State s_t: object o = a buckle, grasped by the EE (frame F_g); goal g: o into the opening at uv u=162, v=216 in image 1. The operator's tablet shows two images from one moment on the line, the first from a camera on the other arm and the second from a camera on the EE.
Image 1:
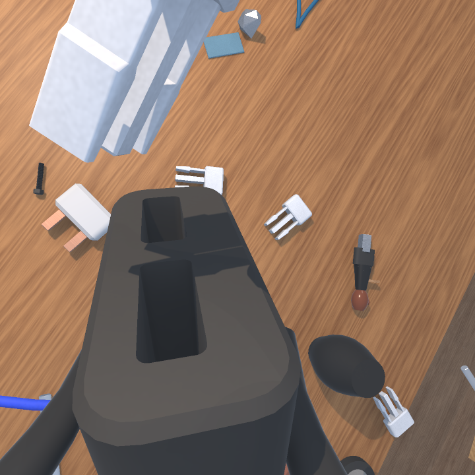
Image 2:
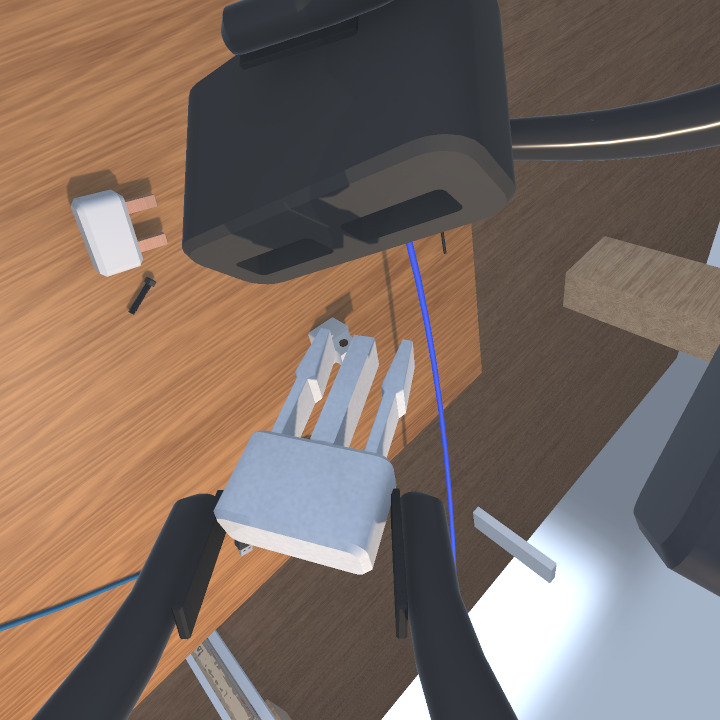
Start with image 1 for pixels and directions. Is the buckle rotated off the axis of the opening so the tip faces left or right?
Left

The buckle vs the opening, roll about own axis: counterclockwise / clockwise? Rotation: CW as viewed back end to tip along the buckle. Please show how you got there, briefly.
Across its tip, its midline runs from [74, 126] to [122, 157]
Matched to the opening, that would run from [69, 127] to [125, 155]
So it's rolled about 24° clockwise
Answer: Clockwise

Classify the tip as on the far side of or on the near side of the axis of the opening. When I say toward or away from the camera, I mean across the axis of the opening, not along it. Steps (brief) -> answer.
Image 1: tip at [98, 142], opening at [162, 216]
Image 2: tip at [367, 348], opening at [283, 258]
Let g be the gap along the axis, d the offset away from image 1's camera, and s the offset to the right in image 1
s ≈ -8.5 mm
In image 1 it looks 11.1 mm out along the axis: 0.9 g + 0.44 d + 0.03 s = 11.1
In image 2 it looks 15.7 mm across the axis (right is positive): -0.65 d - 0.76 s = 15.7
Solving: g = 19.6 mm, d = -14.2 mm
Answer: Near side

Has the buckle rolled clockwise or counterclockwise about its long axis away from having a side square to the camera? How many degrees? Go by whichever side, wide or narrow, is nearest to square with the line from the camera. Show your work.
Across its tip, its midline runs from [74, 126] to [122, 157]
Square to the camera, that would run from [69, 127] to [125, 155]
So it's rolled about 25° clockwise
Answer: Clockwise, 25 degrees

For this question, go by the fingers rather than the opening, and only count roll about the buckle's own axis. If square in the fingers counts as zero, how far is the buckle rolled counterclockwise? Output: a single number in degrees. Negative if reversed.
6

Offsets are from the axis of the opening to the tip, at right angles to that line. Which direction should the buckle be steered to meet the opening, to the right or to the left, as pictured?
It should be steered to the right.
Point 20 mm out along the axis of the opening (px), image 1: [151, 116]
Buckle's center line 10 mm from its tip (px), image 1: [128, 74]
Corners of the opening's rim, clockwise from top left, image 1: [142, 198], [179, 195], [187, 239], [140, 243]
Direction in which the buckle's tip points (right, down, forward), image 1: [-0.53, 0.78, 0.33]
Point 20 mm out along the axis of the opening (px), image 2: [283, 355]
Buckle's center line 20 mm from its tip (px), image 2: [332, 436]
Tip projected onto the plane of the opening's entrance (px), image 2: [364, 250]
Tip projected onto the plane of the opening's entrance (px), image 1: [121, 259]

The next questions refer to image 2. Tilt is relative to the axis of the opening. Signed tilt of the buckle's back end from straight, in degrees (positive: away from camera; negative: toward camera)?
-26°

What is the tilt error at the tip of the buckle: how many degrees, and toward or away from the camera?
26° away from the camera

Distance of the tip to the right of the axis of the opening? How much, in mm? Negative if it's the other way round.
16.1

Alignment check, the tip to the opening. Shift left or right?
Left
